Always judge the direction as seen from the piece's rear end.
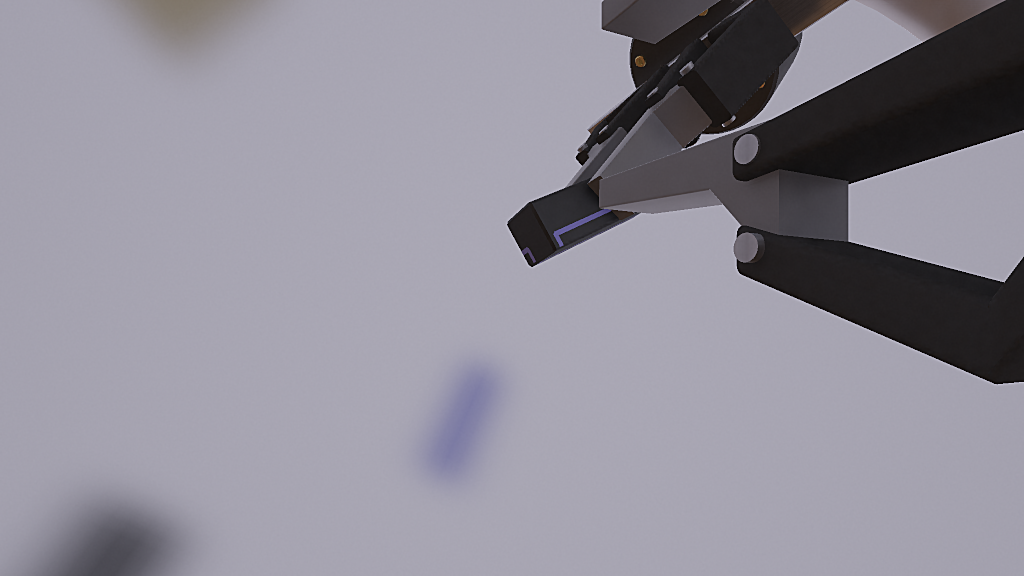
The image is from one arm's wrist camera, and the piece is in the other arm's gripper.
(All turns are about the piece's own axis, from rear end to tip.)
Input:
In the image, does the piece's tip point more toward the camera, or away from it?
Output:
Toward

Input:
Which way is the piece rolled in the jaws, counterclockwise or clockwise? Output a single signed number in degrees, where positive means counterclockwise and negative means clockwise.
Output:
-5

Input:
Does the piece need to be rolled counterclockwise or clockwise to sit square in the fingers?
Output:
Counterclockwise
